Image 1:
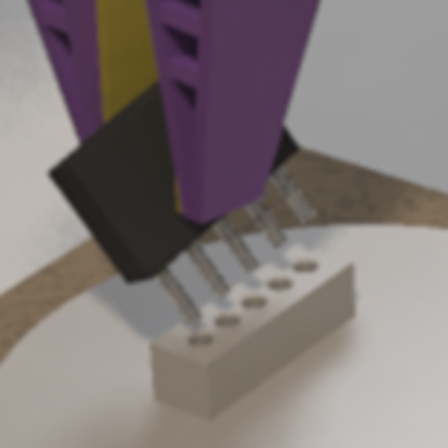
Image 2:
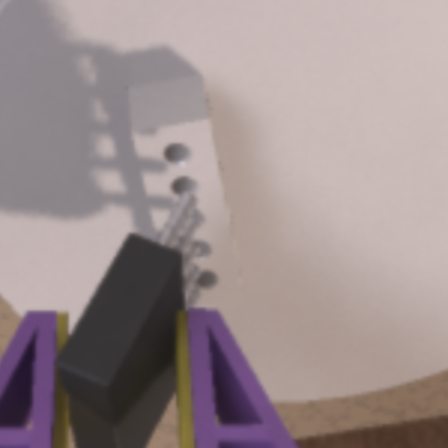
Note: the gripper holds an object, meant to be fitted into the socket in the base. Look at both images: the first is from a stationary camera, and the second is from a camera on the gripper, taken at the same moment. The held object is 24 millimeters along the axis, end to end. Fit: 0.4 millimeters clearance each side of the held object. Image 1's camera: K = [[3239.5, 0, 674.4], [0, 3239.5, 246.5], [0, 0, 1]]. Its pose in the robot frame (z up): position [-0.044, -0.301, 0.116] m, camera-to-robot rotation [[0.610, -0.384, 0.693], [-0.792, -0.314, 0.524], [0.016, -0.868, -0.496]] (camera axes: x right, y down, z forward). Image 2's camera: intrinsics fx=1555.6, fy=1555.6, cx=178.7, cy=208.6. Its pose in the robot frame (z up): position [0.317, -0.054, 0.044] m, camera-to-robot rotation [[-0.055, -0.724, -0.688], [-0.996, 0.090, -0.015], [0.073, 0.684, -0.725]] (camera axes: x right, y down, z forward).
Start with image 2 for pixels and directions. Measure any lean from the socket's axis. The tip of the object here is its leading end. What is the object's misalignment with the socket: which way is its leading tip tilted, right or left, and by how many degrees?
Right, 31.2 degrees

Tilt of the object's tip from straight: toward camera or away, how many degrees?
Toward, 14.0°

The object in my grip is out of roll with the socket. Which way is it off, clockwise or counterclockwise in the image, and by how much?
Clockwise, by 10.3°.

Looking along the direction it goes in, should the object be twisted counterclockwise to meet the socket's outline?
Yes.
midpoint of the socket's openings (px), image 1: (253, 301)
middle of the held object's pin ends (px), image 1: (253, 268)
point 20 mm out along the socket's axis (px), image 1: (245, 155)
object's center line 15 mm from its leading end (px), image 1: (181, 168)
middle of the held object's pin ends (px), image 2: (192, 245)
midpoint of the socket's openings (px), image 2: (190, 219)
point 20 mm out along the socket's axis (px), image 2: (205, 351)
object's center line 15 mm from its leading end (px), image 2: (132, 354)
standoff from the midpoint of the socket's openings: 4 mm
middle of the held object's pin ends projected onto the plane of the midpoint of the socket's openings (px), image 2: (189, 218)
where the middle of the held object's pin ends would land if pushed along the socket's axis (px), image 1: (254, 300)
